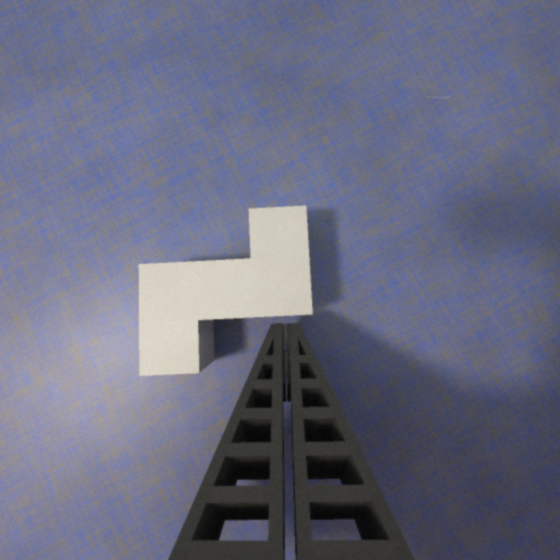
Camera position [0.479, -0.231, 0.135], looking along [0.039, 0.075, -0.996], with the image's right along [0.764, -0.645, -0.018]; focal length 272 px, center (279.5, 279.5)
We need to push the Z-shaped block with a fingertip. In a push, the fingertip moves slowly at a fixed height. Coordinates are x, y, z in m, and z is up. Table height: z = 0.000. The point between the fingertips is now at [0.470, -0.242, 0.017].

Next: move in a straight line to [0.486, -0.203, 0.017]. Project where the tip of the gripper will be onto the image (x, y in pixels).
[256, 243]

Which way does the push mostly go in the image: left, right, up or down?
up

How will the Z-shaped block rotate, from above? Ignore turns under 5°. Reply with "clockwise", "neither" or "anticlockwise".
anticlockwise

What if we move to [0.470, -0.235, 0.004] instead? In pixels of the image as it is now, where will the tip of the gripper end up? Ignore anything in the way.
[276, 319]
